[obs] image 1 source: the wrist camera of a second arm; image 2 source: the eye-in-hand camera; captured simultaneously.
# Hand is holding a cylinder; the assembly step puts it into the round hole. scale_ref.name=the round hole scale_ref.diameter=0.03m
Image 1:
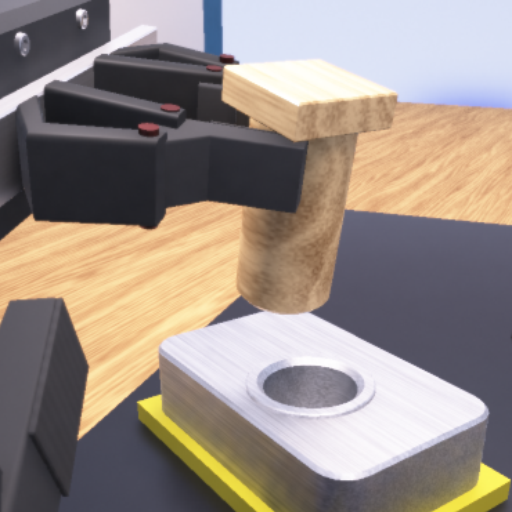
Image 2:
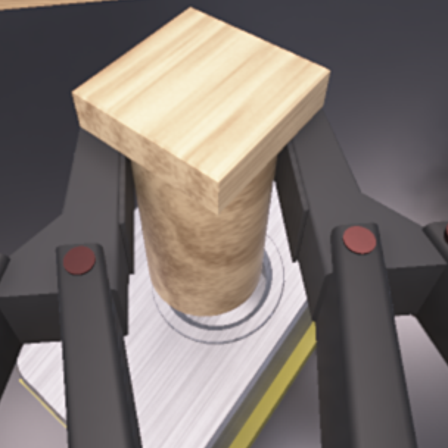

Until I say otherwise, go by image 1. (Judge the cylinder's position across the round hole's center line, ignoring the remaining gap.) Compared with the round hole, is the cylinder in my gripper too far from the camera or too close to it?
It's too far from the camera.

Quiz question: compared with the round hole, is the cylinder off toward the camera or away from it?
Away from it

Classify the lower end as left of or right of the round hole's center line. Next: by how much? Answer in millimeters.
left, 9 mm

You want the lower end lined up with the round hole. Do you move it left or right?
right

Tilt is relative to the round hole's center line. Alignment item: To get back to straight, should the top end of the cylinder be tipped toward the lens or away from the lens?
The top end should be tipped 10° away from the lens.
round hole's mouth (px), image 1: (310, 380)
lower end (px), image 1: (282, 292)
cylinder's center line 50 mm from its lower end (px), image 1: (303, 129)
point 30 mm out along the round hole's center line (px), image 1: (313, 292)
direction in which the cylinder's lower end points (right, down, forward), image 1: [-0.11, 0.82, 0.57]
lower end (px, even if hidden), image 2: (204, 267)
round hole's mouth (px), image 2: (216, 274)
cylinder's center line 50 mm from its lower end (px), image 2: (202, 131)
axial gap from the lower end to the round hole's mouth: 29 mm
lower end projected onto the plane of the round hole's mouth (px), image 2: (220, 304)
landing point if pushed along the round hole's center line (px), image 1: (280, 378)

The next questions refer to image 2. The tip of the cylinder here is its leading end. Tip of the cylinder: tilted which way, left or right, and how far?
11° to the left

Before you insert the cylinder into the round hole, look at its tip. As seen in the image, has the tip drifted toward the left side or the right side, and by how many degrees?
The left side, 11 degrees

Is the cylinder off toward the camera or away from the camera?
toward the camera
